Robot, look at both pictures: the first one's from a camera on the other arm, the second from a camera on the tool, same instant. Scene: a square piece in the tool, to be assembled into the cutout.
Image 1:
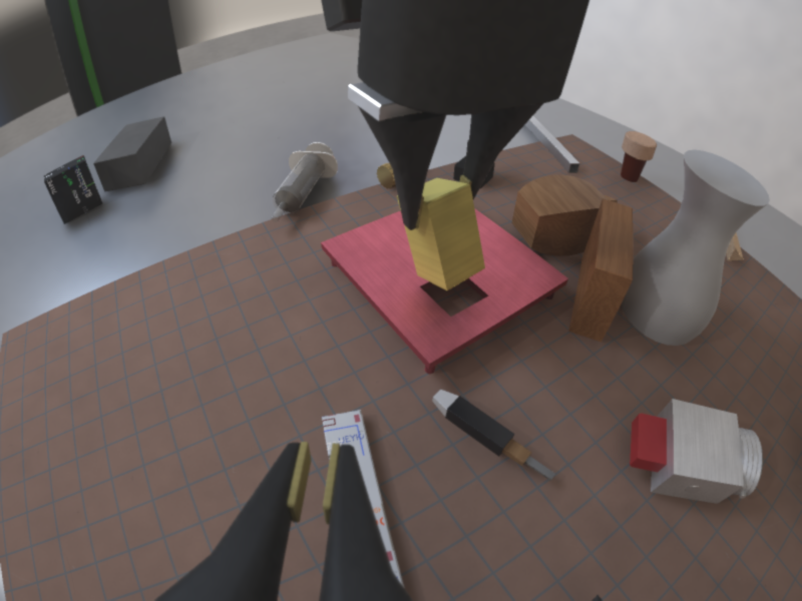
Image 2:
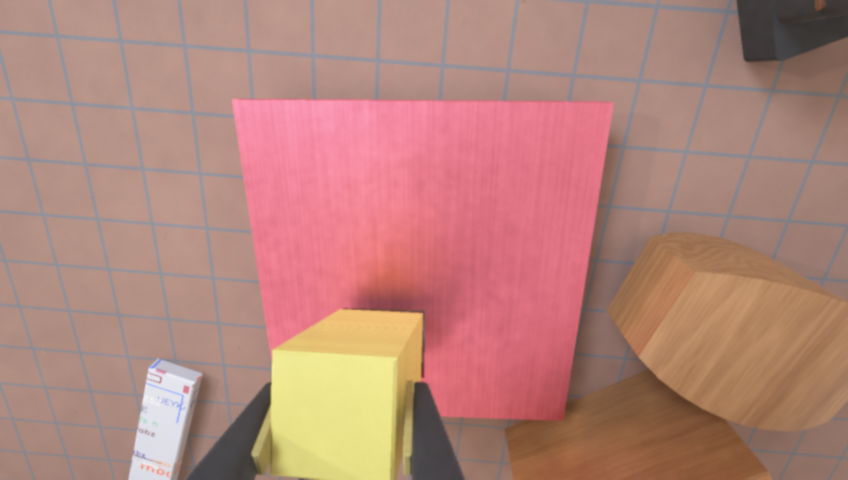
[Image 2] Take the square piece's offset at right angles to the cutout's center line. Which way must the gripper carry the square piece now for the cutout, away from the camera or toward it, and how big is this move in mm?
Away from the camera, 4 mm.
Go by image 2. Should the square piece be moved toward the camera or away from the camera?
away from the camera
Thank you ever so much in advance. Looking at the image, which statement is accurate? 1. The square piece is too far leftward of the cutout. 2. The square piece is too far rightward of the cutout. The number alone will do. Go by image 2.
1
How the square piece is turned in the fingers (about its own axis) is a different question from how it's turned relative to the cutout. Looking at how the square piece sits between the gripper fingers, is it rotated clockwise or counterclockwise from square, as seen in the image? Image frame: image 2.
Clockwise
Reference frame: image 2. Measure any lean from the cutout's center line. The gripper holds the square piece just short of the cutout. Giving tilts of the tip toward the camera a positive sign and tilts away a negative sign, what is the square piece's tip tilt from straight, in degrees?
-19°
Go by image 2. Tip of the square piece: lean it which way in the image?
Left
